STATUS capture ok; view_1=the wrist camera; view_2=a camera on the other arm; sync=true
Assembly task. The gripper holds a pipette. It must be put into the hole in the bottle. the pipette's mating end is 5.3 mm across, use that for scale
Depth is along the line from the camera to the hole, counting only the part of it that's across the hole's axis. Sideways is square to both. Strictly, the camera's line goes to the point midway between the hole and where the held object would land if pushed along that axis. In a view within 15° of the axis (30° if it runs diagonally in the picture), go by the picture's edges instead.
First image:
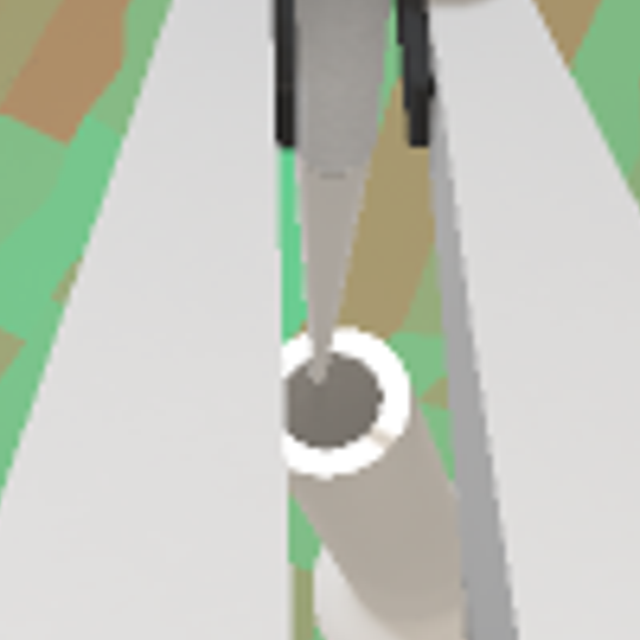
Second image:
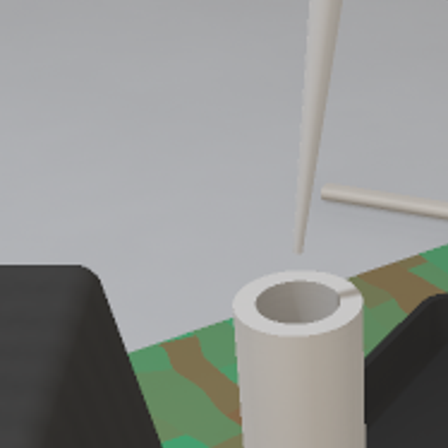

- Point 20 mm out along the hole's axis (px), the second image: (290, 133)
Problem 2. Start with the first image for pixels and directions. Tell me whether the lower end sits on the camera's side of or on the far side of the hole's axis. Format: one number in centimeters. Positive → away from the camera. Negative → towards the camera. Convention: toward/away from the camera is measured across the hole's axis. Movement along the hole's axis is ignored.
0.0
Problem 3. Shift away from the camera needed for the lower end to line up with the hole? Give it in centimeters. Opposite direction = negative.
0.0
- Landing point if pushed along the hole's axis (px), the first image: (330, 403)
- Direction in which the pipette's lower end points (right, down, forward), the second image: [-0.18, 0.91, 0.38]
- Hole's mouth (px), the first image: (330, 401)
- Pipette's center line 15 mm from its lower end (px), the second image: (312, 117)
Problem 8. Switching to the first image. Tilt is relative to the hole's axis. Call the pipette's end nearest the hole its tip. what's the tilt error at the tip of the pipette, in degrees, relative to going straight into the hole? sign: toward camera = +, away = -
-7.1°
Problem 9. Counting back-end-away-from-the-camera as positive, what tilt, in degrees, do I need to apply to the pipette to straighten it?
7.1 degrees
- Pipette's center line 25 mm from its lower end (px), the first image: (324, 280)
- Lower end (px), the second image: (297, 252)
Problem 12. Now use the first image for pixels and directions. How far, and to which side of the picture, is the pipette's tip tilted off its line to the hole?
8.6° to the left
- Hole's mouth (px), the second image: (298, 301)
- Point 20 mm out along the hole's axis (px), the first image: (289, 319)
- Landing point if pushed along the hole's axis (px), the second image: (299, 302)
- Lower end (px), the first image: (318, 379)
